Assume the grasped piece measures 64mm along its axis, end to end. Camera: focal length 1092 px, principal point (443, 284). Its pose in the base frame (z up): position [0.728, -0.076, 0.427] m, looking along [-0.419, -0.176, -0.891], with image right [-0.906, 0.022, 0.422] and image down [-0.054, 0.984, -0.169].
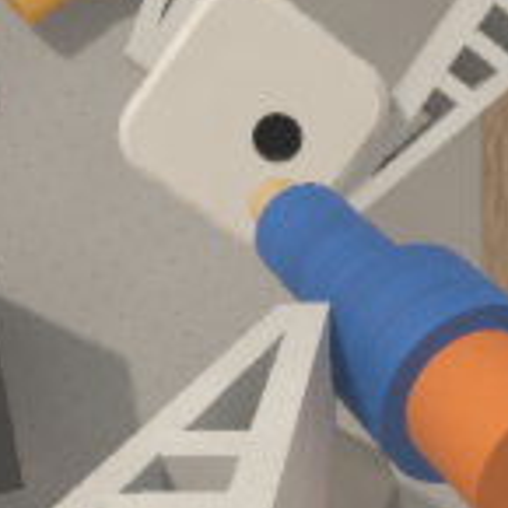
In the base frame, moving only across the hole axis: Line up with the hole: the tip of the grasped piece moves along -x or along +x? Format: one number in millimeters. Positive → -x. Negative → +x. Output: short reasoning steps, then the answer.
Move right ≈ -0.9 mm, along [-0.94, -0.02, 0.33]
Move toward the bottom of the picture ≈ -3.6 mm, along [-0.16, 0.90, -0.40]
x: -0.9 × -0.94 + -3.6 × -0.16 = 1.4 mm
So: -1.4

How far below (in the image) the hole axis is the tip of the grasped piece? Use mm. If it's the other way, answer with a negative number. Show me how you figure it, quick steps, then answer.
Tip at (274, 202), hole at (277, 137)
Gap along the axis ≈ 37.2 mm
Pushed straight in, it lands at (284, 159)
Its miss has a component of 21.9 px toward the bottom of the picture
Scale that way ≈ 6.06 px/mm
Offset = 21.9 / 6.06 = 3.6 mm
So: +3.6

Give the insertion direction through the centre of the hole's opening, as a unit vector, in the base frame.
[-0.29, -0.43, -0.85]

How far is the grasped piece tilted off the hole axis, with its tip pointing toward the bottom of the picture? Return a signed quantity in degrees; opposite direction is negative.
-12

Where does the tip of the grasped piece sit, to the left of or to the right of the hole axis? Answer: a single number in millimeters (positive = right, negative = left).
+0.9

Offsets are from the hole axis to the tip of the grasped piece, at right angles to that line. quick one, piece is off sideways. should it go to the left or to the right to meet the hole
to the left

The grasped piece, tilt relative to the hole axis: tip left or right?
left

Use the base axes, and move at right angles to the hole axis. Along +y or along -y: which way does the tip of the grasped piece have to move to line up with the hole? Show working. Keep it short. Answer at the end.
Move right ≈ -0.9 mm, along [-0.94, -0.02, 0.33]
Move toward the bottom of the picture ≈ -3.6 mm, along [-0.16, 0.90, -0.40]
y: -0.9 × -0.02 + -3.6 × 0.9 = -3.2 mm
So: -y

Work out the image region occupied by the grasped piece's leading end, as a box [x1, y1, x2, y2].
[247, 176, 299, 227]

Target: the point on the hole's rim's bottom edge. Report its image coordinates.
(278, 163)

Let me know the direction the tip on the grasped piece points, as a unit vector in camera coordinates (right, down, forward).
[-0.49, -0.43, 0.76]

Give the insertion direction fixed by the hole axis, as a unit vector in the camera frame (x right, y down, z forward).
[-0.10, -0.26, 0.96]

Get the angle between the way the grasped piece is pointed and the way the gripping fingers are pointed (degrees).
30 degrees

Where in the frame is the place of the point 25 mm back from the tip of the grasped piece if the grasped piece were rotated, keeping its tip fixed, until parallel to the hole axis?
(263, 244)
